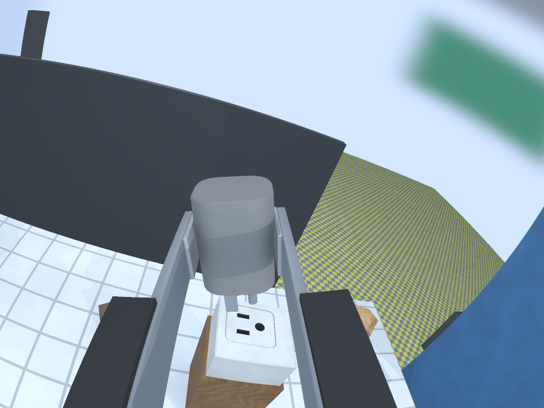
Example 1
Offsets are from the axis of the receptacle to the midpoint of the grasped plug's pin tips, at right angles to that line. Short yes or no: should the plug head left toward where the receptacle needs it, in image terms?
No

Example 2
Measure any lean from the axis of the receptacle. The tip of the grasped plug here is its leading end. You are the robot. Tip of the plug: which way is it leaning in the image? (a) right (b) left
a

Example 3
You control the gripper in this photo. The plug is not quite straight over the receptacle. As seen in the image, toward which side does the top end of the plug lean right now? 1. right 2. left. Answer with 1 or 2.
2

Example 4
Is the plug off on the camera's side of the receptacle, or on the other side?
the camera's side

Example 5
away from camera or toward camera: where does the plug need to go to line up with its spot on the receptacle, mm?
away from camera, 11.8 mm
